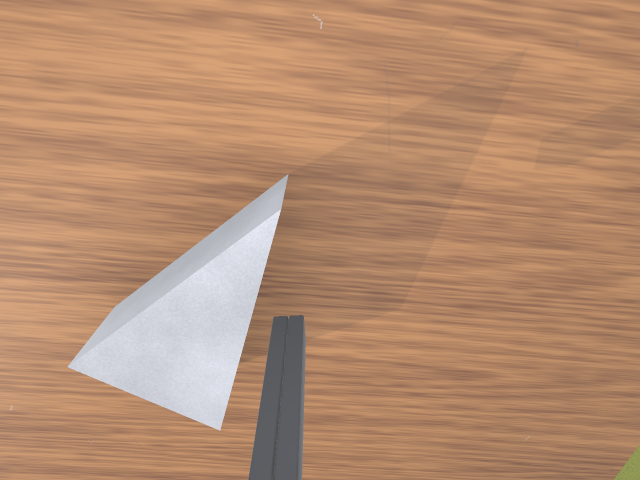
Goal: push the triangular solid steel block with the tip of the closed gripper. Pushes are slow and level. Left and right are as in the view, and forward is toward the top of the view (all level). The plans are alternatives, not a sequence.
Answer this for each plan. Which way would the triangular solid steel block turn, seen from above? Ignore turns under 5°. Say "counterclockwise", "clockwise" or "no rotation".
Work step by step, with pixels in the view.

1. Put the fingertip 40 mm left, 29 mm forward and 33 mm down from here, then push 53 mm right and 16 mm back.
Center of mass: (198, 315)
Path: (181, 203) to (329, 243)
Looking along the push, its line passes 40 mm left of the center of mass.
Pushing on the left turns it clockwise.
Answer: clockwise

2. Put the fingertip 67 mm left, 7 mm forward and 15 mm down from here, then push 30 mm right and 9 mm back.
Center of mass: (198, 315)
Path: (95, 285) to (186, 306)
Looking along the push, its line passes 10 mm left of the center of mass.
Pushing on the left turns it clockwise.
Answer: clockwise

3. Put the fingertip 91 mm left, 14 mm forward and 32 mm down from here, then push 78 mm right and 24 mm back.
Center of mass: (198, 315)
Path: (48, 243) to (262, 294)
Looking along the push, its line passes 10 mm left of the center of mass.
Pushing on the left turns it clockwise.
Answer: clockwise

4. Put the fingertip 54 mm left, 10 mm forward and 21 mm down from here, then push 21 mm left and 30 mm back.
Center of mass: (198, 315)
Path: (139, 267) to (101, 334)
Looking along the push, its line passes 27 mm right of the center of mass.
Pushing on the right turns it counterclockwise.
Answer: counterclockwise

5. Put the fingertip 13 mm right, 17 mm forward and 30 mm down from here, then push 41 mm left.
Center of mass: (198, 315)
Path: (328, 237) to (216, 236)
Looking along the push, its line passes 31 mm right of the center of mass.
Pushing on the right turns it counterclockwise.
Answer: counterclockwise

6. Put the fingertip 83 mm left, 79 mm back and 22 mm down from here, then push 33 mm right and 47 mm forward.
Center of mass: (198, 315)
Path: (117, 435) to (170, 356)
The line of the push goes through the center of mass.
That leaves almost no lever to turn it.
Answer: no rotation

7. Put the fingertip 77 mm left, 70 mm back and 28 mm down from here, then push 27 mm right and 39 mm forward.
Center of mass: (198, 315)
Path: (133, 409) to (178, 343)
The line of the push goes through the center of mass.
That leaves almost no lever to turn it.
Answer: no rotation

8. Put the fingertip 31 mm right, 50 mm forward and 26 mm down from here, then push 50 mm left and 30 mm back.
Center of mass: (198, 315)
Path: (387, 149) to (239, 235)
Looking along the push, its line passes 19 mm right of the center of mass.
Pushing on the right turns it counterclockwise.
Answer: counterclockwise
